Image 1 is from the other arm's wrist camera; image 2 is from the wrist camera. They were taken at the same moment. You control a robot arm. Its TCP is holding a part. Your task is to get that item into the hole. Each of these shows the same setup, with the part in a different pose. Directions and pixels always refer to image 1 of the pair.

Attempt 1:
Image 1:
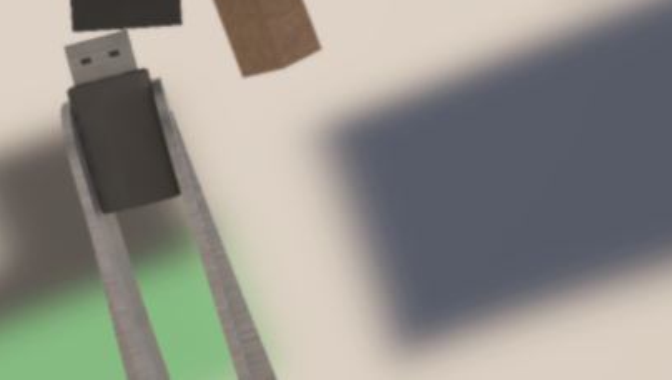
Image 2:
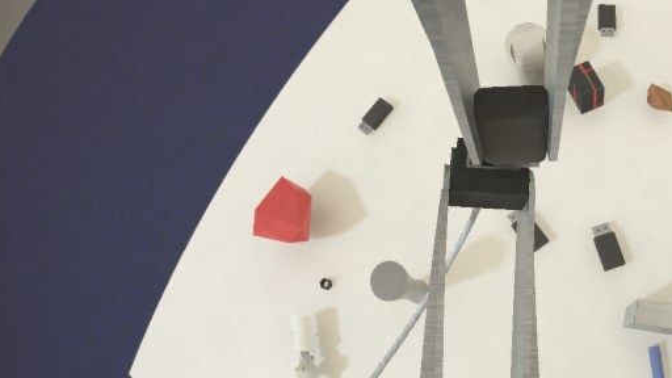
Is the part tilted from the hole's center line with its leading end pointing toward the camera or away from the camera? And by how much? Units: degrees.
3° away

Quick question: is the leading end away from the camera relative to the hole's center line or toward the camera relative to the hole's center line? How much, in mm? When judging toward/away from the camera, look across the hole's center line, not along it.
1 mm toward
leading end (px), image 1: (95, 37)
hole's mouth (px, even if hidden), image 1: (128, 28)
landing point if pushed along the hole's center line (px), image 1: (95, 30)

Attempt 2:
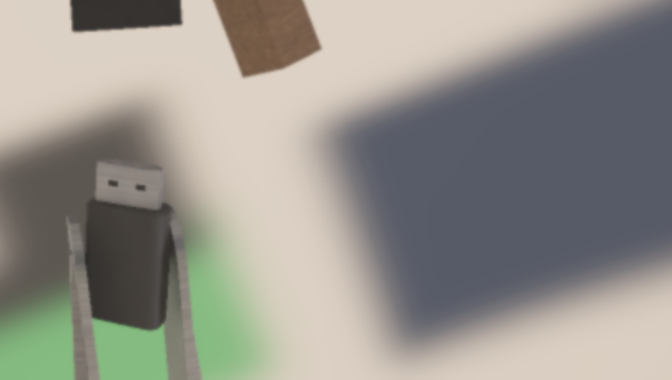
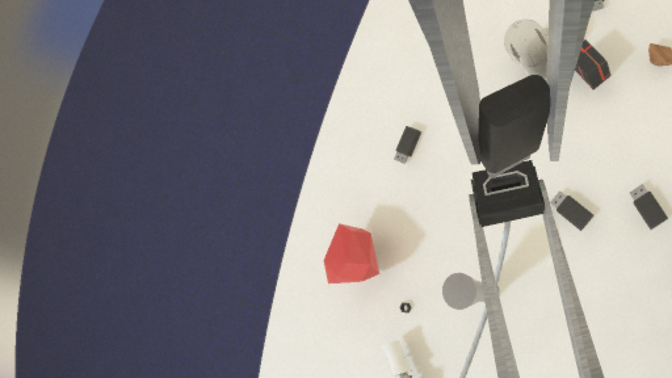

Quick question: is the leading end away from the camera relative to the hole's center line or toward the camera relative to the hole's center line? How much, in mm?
5 mm toward
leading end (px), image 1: (131, 164)
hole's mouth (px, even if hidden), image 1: (128, 28)
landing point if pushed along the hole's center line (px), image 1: (121, 29)

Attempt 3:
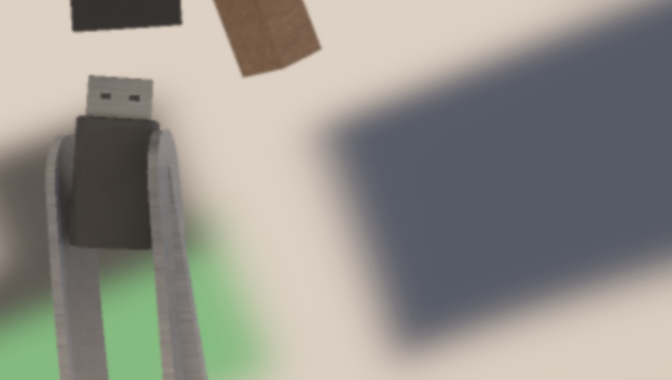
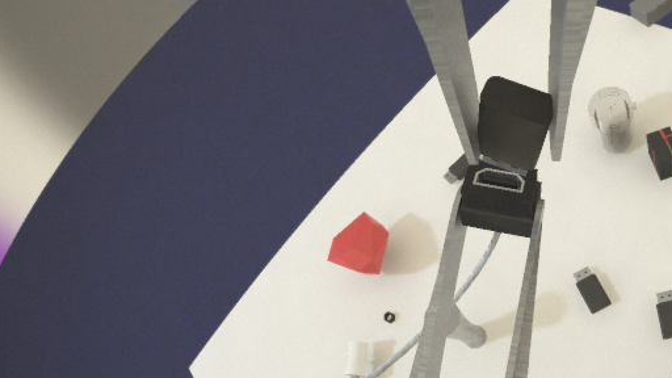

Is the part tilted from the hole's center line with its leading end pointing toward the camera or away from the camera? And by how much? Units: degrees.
7° away
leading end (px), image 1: (120, 77)
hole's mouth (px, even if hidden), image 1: (128, 28)
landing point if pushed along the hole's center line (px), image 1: (116, 29)

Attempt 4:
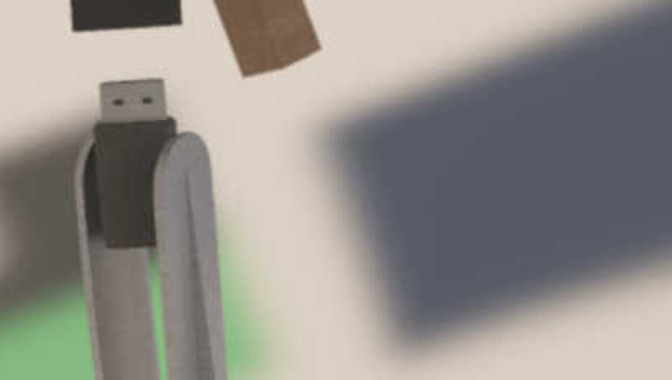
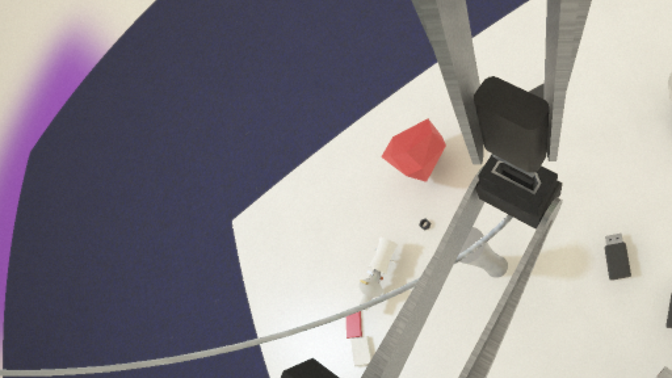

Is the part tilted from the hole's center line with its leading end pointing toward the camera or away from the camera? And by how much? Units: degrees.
0°

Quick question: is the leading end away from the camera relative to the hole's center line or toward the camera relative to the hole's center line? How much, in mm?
0 mm
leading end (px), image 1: (131, 80)
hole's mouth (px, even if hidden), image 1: (128, 28)
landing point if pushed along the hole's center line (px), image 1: (127, 28)
